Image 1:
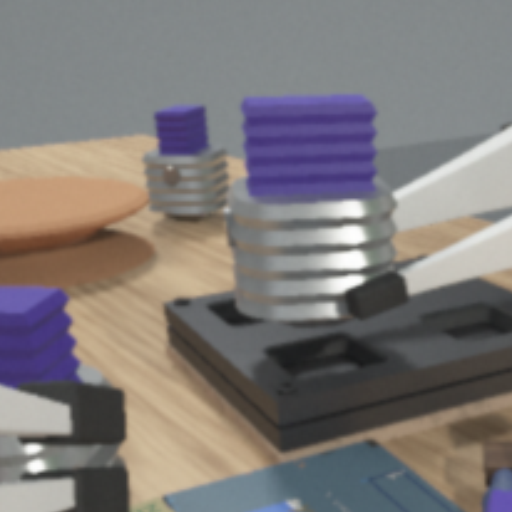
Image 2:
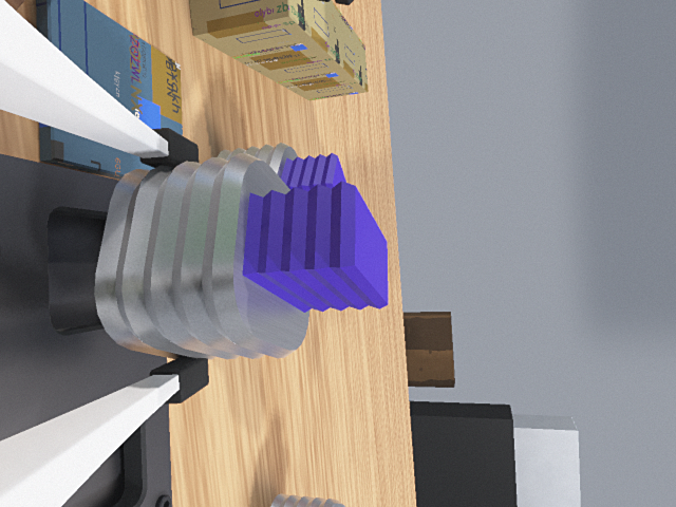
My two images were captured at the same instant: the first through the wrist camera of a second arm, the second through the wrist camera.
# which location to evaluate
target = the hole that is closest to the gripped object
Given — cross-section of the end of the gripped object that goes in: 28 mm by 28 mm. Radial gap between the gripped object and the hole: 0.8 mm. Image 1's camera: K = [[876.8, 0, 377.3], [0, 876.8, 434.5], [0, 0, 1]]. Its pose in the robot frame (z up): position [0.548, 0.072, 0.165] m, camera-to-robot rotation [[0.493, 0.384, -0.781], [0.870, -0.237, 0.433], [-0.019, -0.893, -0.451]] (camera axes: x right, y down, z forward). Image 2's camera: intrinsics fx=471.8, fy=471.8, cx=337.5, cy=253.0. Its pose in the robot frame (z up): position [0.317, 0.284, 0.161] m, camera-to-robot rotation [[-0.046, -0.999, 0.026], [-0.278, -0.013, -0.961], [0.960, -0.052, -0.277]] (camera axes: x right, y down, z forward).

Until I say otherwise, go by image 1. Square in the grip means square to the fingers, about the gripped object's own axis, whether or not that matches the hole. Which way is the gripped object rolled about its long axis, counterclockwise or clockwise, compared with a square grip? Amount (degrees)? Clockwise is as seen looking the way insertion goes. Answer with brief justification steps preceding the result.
Across its leading end, its midline runs from [293, 321] to [336, 318]
Square in the fingers, that would run from [295, 323] to [334, 315]
So it's rolled about 19° clockwise
Answer: 19° clockwise
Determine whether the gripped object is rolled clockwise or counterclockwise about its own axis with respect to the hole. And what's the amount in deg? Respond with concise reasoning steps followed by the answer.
Across its leading end, its midline runs from [293, 321] to [336, 318]
Matched to the hole, that would run from [295, 323] to [334, 315]
So it's rolled about 19° clockwise
Answer: 19° clockwise
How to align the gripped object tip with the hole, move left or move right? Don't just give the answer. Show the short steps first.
Leading end at [315, 319], hole at [324, 354]
Gap along the axis ≈ 11.4 mm
Pushed straight in, it lands at [317, 354]
Its miss has a component of 7.3 px left
Scale that way ≈ 3.24 px/mm
Offset = 7.3 / 3.24 = 2.3 mm
Answer: right
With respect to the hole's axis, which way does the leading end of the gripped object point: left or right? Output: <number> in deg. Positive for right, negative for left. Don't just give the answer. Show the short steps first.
Leading end at [315, 319]
50 mm back along its center line: [308, 148]
If it were straight, that would be at [305, 147]
The difference has a component of 2.9 px right
At about 3.62 px/mm, that's 2.9 / 3.62 = 0.8 mm
Its rear end leans asin(0.8 / 50) = 1° that way, so its leading end points left
Answer: -1
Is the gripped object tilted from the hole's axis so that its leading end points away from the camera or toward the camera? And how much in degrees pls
1° away
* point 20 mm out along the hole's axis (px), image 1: [321, 291]
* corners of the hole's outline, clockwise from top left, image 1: [261, 348], [344, 331], [389, 359], [301, 380]
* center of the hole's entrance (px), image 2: [99, 269]
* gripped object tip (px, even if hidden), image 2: [141, 271]
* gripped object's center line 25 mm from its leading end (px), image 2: [225, 264]
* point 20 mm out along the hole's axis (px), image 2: [164, 266]
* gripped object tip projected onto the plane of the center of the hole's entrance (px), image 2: [105, 272]
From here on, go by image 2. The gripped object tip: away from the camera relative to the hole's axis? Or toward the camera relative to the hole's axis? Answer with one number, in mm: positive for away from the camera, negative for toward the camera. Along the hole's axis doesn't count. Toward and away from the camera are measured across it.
2.1
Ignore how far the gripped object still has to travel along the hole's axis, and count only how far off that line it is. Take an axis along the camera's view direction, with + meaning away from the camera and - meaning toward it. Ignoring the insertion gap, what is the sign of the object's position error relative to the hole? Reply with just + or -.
+
